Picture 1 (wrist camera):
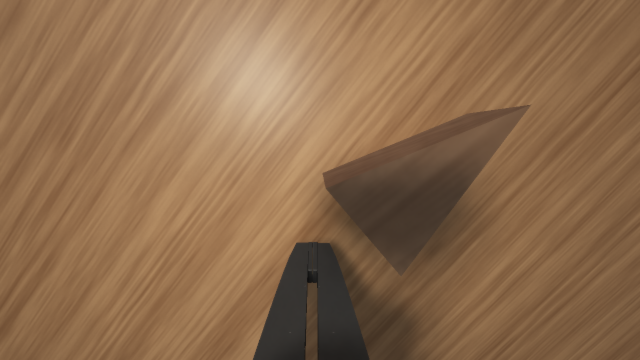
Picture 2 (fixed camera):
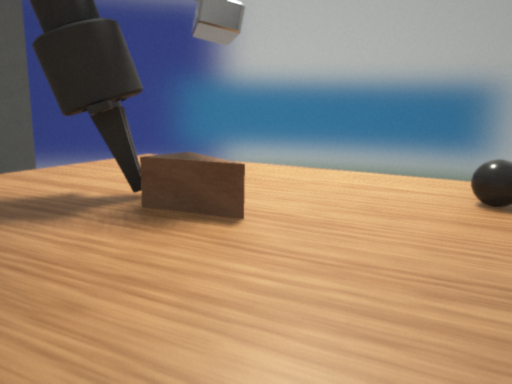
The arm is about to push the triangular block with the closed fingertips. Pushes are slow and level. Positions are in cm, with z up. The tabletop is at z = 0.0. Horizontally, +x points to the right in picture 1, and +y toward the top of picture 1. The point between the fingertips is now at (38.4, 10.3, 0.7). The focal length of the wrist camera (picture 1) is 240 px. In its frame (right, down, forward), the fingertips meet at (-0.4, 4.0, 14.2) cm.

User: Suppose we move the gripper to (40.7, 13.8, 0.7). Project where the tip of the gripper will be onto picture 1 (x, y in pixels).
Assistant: (353, 188)

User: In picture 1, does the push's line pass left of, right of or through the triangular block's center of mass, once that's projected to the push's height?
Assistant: Left of it

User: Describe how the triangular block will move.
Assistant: It slides, and turns clockwise by about 5° (seen from above).

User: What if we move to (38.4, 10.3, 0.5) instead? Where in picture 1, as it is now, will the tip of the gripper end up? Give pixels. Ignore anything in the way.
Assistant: (312, 246)

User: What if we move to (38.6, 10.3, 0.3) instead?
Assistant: (317, 245)
